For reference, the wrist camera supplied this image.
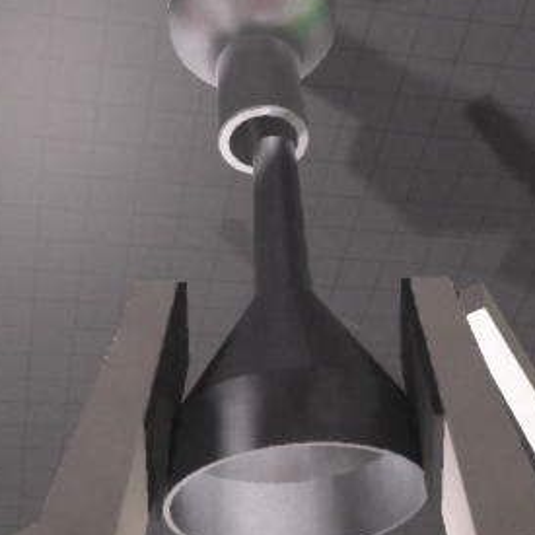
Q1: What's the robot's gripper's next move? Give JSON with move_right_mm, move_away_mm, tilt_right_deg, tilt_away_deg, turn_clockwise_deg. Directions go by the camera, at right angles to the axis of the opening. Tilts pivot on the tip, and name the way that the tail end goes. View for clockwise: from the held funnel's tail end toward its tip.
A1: {"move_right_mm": -1.8, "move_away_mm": -0.6, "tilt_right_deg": 1, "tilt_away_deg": -7, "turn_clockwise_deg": 0}
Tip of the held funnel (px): [274, 150]
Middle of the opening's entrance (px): [263, 142]
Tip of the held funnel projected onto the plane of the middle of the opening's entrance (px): [273, 143]
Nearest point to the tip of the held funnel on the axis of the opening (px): [264, 148]
